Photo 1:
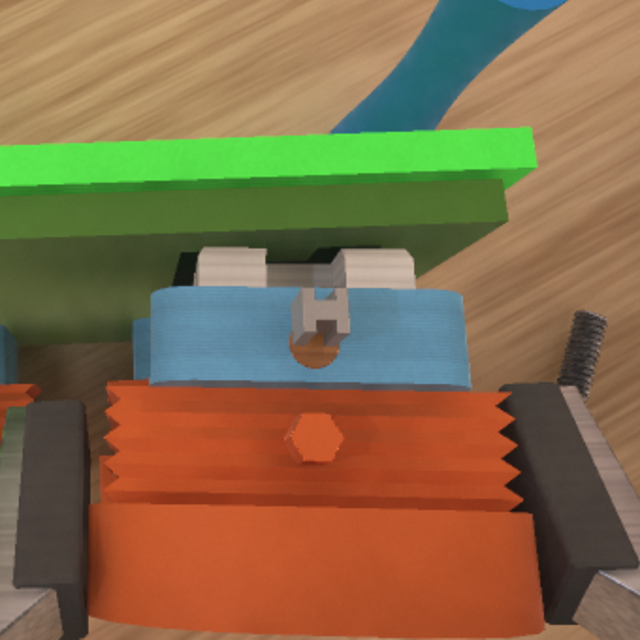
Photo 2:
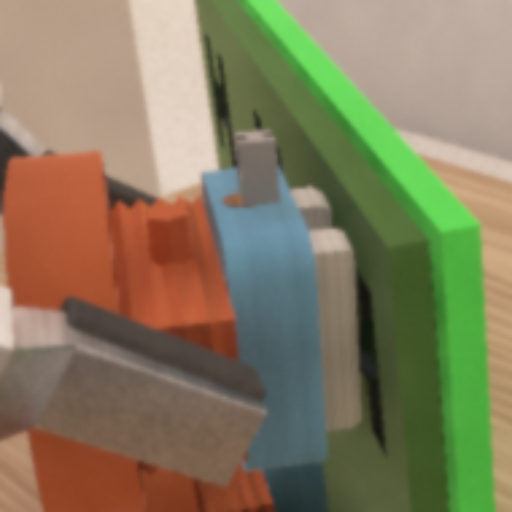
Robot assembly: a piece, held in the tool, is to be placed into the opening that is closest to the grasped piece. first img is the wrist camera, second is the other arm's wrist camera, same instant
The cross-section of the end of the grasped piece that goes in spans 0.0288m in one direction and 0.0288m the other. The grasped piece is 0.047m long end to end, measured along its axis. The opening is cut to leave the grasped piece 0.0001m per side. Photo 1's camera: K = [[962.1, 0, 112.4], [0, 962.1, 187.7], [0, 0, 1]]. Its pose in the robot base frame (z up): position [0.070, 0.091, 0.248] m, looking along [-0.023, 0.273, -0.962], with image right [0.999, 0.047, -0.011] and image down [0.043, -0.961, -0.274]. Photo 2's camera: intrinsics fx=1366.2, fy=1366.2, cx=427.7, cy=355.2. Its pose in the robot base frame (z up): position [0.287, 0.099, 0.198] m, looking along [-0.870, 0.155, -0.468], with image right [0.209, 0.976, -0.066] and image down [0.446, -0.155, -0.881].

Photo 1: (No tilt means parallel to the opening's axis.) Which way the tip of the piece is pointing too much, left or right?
It points too much to the right.
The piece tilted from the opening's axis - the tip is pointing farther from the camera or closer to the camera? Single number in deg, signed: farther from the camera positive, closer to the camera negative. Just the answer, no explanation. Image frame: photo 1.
3.5
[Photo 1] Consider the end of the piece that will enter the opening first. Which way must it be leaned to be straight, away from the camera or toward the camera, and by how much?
Toward the camera, 3.5°
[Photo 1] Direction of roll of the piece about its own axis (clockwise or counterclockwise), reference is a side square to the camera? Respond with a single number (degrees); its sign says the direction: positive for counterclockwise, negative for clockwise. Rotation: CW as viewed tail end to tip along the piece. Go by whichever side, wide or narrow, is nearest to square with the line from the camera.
-8.2
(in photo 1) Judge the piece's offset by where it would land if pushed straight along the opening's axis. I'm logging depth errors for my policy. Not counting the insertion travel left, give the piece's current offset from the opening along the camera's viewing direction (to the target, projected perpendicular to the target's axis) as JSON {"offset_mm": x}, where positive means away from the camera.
{"offset_mm": -7.2}
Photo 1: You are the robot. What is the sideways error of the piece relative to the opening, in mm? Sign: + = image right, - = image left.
+3.4 mm
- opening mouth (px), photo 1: (267, 268)
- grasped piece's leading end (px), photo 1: (290, 272)
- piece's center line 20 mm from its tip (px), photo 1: (295, 409)
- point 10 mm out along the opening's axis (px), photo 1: (272, 331)
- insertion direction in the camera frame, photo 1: [-0.03, -0.96, 0.27]
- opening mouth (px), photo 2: (356, 337)
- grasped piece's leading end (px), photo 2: (340, 302)
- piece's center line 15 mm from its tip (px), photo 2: (245, 313)
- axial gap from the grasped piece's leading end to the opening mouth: 2.3 mm
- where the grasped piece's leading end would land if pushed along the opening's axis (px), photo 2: (354, 300)
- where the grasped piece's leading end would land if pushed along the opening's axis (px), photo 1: (289, 258)
